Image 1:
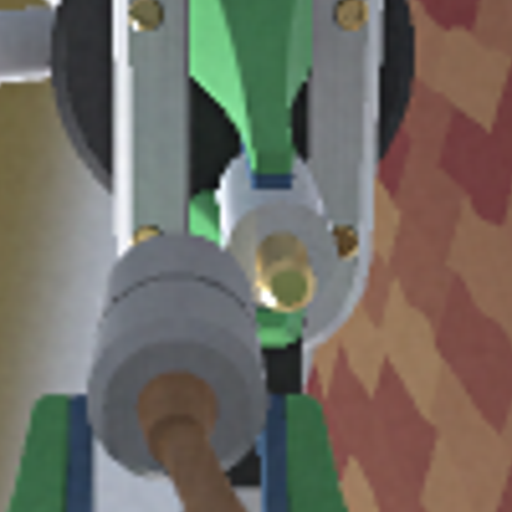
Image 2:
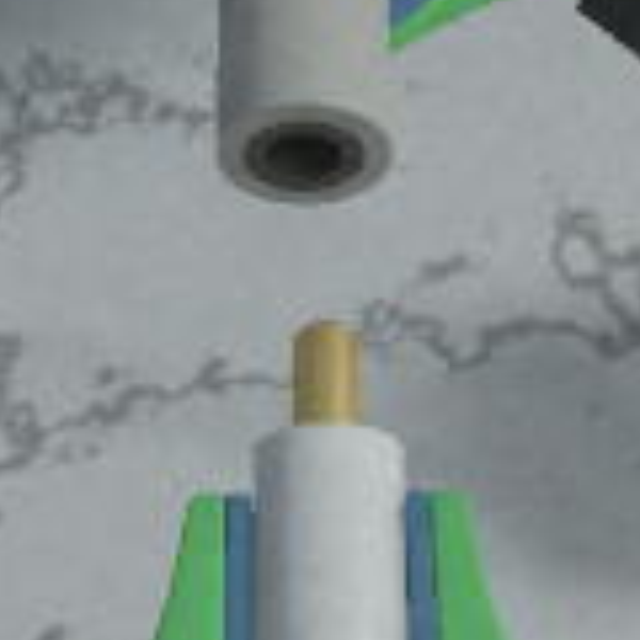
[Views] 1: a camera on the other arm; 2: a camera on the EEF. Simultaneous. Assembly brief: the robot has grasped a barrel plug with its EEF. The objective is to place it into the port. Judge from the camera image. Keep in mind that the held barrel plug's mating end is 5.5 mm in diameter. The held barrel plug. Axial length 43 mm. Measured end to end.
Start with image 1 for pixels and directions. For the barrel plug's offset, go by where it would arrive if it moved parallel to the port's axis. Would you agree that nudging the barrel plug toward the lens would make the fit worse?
No
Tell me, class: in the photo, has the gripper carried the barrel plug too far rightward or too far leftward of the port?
It has carried it too far rightward.
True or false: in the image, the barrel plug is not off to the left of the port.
True
